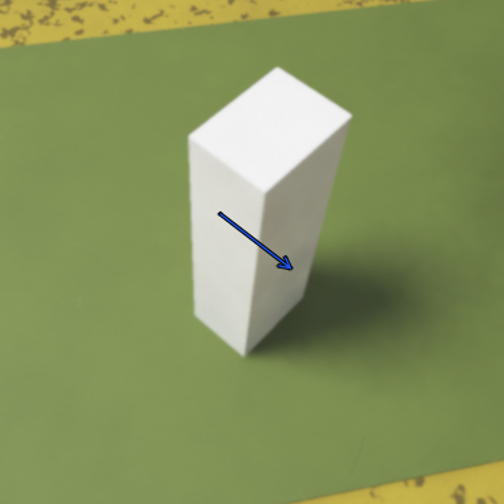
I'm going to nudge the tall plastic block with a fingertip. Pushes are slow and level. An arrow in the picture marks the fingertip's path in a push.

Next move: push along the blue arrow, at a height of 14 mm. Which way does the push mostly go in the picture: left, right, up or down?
right

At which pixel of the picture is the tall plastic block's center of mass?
(258, 234)

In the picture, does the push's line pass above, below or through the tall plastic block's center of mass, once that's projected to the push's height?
Above it

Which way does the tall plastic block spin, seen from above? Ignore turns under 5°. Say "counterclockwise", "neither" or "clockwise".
clockwise
